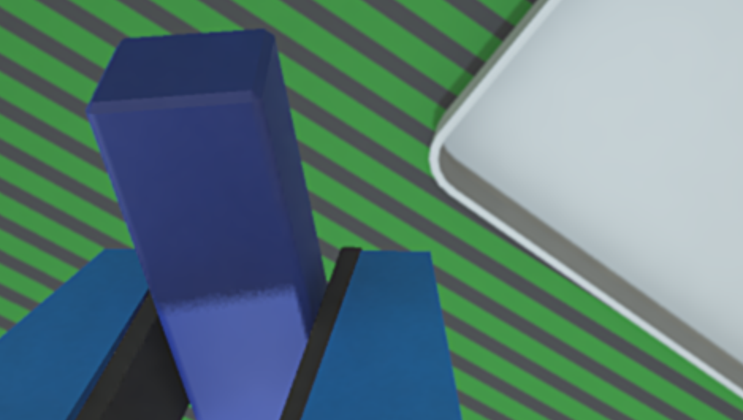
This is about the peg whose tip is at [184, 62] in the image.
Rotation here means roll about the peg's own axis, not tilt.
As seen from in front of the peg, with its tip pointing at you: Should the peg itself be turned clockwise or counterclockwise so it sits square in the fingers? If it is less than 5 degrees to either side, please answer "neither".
clockwise
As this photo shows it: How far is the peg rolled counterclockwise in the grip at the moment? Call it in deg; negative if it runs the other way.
10.0
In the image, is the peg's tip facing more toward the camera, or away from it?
toward
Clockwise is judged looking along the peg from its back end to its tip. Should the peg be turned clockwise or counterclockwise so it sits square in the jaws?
counterclockwise
